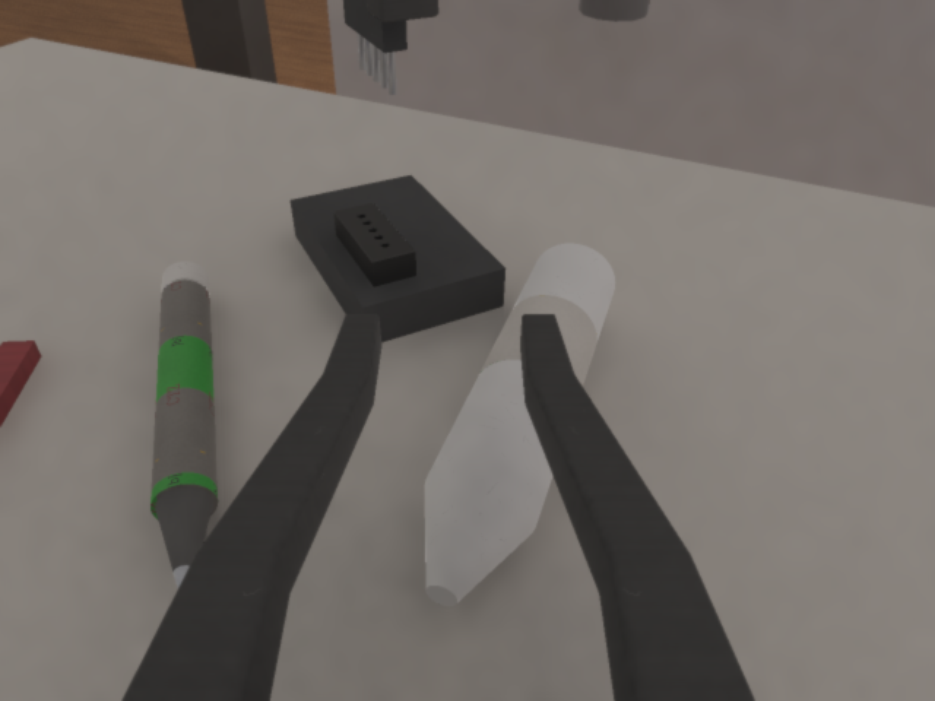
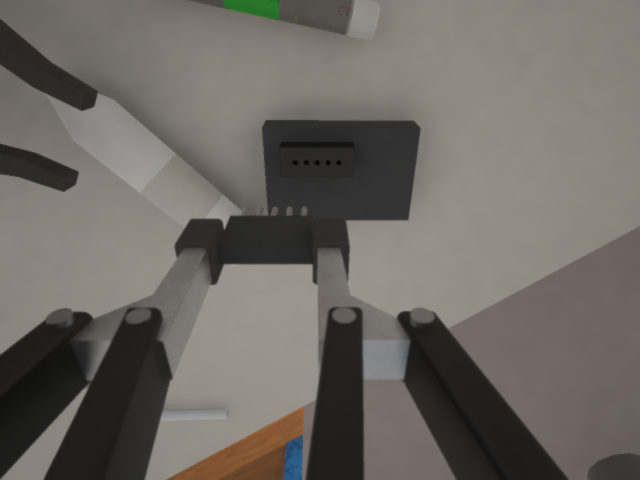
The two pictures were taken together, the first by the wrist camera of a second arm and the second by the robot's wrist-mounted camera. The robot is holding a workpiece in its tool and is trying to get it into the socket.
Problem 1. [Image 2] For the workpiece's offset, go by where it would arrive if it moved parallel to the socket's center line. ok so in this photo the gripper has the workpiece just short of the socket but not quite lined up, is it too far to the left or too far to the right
too far to the left
